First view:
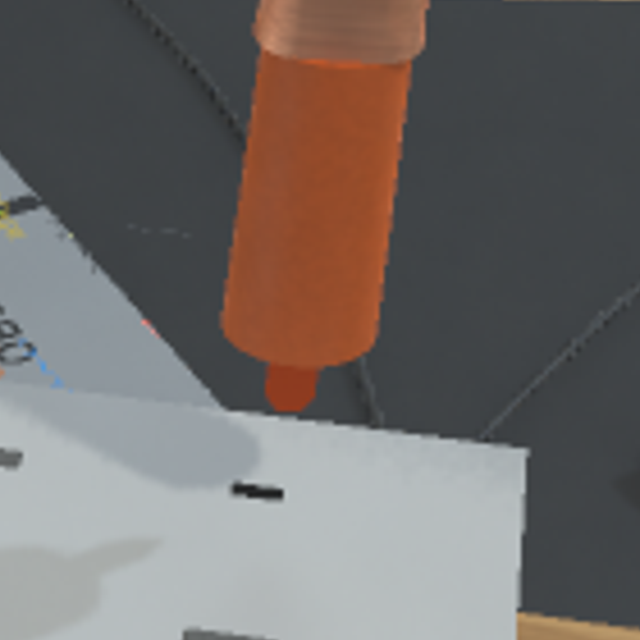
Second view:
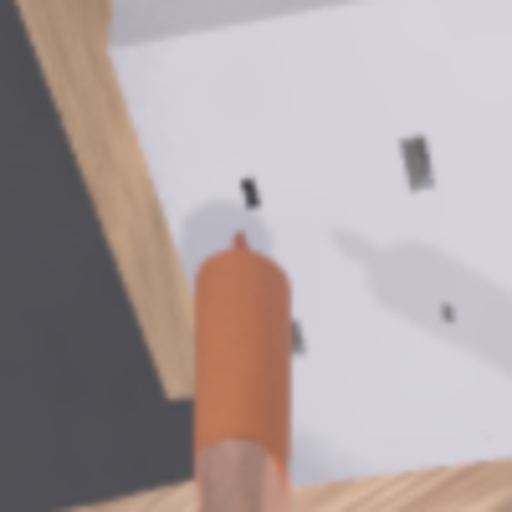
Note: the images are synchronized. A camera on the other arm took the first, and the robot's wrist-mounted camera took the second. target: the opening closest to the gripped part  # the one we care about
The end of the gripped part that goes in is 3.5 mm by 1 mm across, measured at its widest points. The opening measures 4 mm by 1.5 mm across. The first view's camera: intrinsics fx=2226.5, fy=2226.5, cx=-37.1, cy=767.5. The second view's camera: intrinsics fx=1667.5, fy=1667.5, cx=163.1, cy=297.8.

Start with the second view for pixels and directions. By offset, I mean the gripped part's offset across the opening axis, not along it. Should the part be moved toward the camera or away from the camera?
away from the camera
